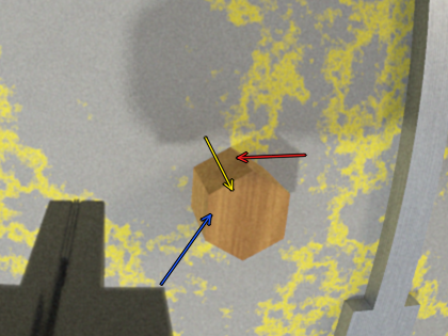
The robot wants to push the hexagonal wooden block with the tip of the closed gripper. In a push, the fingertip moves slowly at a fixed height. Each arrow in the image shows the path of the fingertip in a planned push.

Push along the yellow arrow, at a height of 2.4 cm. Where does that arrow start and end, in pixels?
From [205, 137] to [231, 189]

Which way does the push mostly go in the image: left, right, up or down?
down

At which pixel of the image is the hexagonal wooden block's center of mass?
[236, 201]

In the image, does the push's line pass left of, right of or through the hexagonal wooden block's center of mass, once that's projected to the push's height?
Through it

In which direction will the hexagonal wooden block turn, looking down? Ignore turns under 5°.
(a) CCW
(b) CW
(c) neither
c
